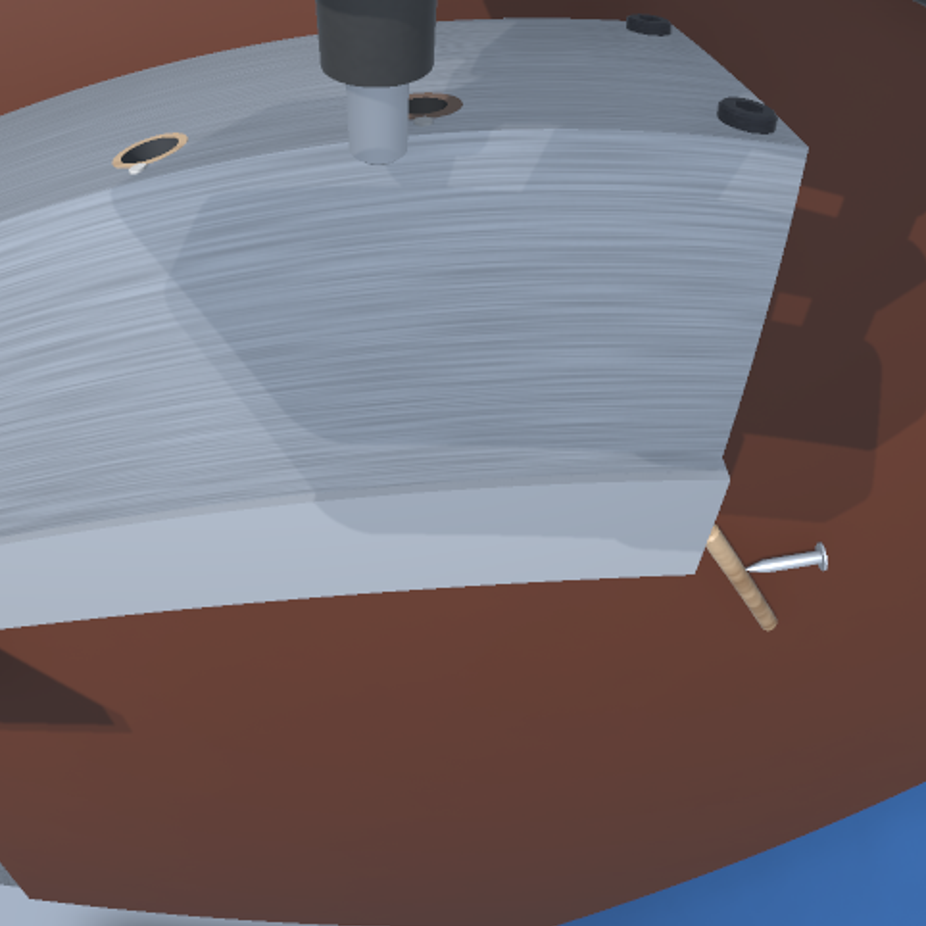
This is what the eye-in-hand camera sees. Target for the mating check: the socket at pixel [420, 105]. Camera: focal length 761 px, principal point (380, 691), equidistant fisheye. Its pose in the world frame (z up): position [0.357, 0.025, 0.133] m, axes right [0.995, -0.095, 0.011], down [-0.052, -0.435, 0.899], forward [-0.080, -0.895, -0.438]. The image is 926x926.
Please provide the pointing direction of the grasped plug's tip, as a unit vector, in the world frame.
[-0.08, -0.97, -0.23]

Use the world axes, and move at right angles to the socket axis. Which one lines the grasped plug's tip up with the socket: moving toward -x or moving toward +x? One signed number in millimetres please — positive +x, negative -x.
4.7

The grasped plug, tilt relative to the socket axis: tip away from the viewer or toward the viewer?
away

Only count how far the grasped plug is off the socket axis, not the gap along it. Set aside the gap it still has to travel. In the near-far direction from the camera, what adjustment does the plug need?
Move it farther from the camera.

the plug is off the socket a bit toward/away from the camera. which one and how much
toward, 14.9 mm

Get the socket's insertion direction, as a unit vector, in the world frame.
[0.02, -1.00, 0.00]

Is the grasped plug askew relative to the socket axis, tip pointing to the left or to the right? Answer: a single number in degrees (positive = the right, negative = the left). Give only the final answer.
-6

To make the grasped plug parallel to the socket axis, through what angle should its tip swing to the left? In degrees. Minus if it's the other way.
-6

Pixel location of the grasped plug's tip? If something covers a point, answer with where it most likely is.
(378, 154)

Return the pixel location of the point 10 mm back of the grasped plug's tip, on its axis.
(377, 70)

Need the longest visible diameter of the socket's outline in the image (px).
54

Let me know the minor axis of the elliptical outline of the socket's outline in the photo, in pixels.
17

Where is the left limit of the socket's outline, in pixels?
(393, 108)

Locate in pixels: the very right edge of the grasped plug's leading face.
(398, 153)

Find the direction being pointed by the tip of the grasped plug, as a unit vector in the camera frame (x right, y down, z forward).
[0.01, 0.22, 0.97]

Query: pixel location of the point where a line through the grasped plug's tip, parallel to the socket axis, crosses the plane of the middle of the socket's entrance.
(379, 159)
